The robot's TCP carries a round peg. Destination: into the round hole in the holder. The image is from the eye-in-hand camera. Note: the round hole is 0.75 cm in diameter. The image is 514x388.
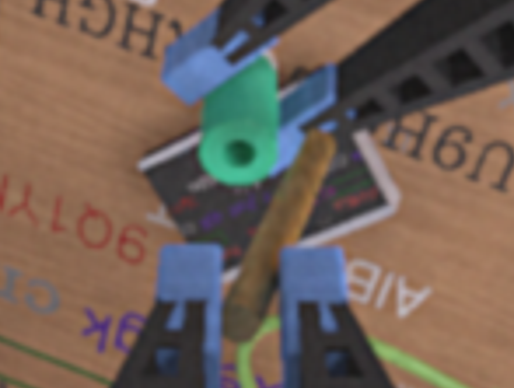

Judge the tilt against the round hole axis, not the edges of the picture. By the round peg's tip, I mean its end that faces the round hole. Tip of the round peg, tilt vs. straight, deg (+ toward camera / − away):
-15°

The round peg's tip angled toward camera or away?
away

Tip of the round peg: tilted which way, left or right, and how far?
12° to the right

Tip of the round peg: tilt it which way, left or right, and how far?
12° to the left

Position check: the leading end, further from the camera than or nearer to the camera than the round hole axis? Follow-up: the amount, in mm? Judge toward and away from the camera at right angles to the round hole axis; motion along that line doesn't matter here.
8 mm nearer

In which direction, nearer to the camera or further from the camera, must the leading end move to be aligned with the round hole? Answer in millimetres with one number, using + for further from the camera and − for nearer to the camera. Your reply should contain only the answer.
8

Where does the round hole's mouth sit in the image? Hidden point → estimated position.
(238, 154)

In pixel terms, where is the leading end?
(318, 144)

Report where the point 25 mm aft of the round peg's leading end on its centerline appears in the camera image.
(295, 196)

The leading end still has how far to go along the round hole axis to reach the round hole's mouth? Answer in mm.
8 mm

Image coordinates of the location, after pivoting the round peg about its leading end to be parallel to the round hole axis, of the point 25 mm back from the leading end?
(323, 226)

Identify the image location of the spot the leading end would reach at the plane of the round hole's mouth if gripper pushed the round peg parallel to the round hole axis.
(316, 121)

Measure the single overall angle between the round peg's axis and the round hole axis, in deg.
19
